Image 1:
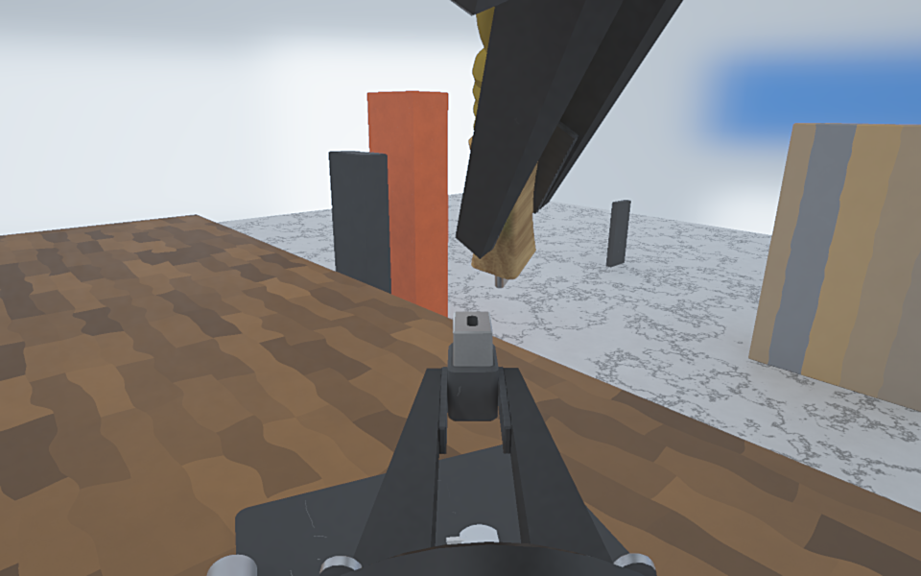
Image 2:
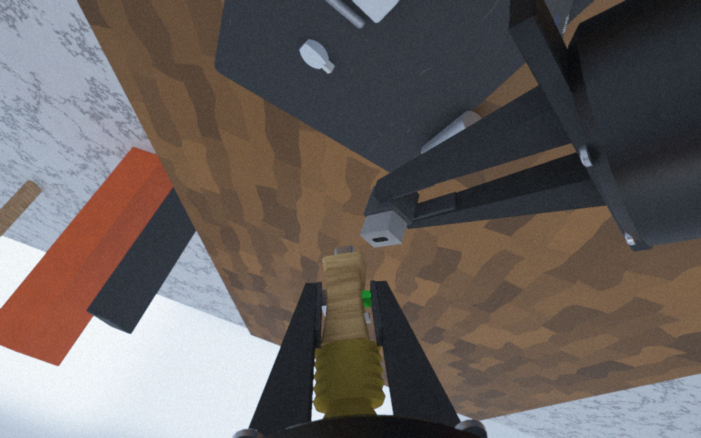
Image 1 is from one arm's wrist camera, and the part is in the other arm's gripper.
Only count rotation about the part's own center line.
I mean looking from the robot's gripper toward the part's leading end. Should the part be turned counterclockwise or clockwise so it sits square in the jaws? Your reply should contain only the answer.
Clockwise
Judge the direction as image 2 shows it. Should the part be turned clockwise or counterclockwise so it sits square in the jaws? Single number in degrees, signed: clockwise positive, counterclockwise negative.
11
